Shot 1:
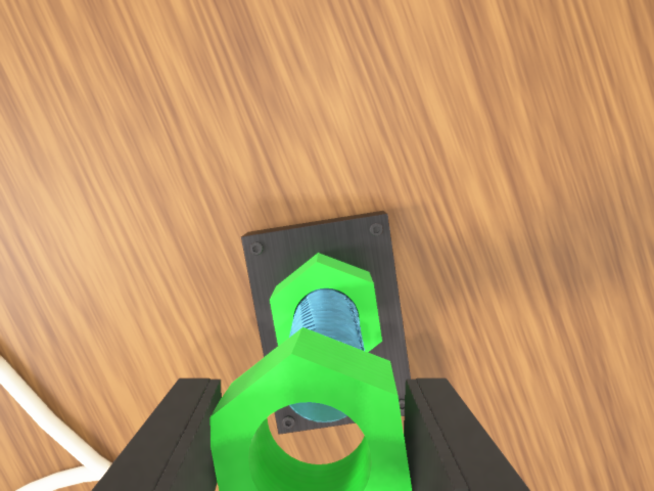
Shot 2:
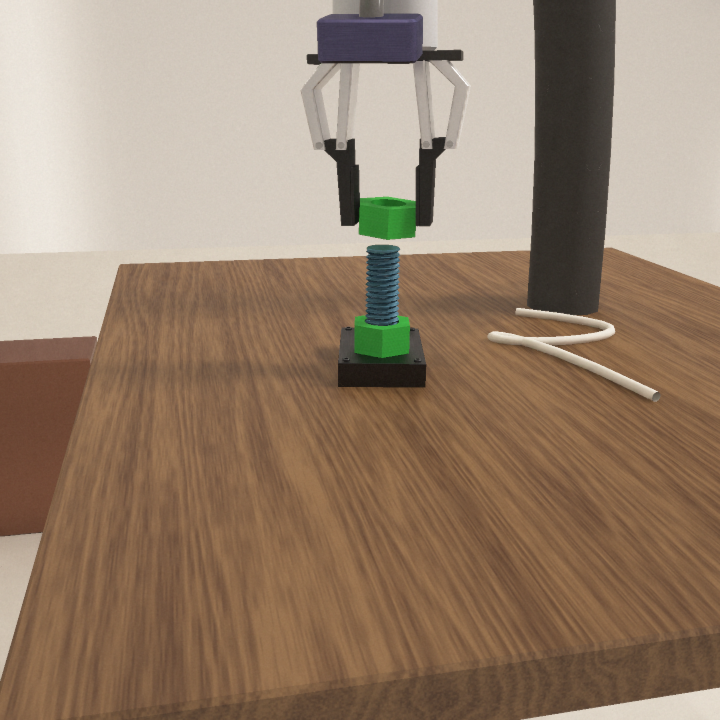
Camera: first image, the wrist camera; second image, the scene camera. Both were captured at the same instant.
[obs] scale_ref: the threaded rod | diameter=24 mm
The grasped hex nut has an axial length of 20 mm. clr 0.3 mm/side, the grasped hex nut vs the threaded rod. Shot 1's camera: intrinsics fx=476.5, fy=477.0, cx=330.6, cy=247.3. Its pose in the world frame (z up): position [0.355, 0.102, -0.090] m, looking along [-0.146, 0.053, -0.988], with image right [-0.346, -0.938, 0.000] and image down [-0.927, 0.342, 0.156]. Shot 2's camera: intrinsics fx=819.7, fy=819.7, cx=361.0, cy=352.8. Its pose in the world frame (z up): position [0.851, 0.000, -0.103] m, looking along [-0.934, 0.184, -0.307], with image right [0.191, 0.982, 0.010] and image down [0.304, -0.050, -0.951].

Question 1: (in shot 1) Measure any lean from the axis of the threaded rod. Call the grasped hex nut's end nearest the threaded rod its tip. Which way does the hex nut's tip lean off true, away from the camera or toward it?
Away
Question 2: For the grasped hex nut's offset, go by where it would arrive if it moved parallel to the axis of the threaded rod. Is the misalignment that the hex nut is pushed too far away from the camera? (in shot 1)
Yes
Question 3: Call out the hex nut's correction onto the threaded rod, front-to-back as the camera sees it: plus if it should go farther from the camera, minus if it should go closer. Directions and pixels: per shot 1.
-4.1 mm
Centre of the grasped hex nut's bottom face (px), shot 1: (317, 415)
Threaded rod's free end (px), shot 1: (324, 382)
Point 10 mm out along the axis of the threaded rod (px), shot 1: (323, 400)
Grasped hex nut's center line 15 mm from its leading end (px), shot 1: (311, 447)
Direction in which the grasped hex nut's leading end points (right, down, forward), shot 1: [0.05, -0.10, 0.99]
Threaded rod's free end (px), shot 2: (383, 247)
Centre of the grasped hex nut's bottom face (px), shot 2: (386, 232)
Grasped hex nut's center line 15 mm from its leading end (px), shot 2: (387, 210)
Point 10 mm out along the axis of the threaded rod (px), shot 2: (383, 232)
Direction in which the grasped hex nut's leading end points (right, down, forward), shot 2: [-0.05, 0.93, 0.37]
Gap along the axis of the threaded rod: 9.7 mm
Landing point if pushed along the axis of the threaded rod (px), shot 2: (386, 246)
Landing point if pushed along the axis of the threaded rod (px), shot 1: (318, 397)
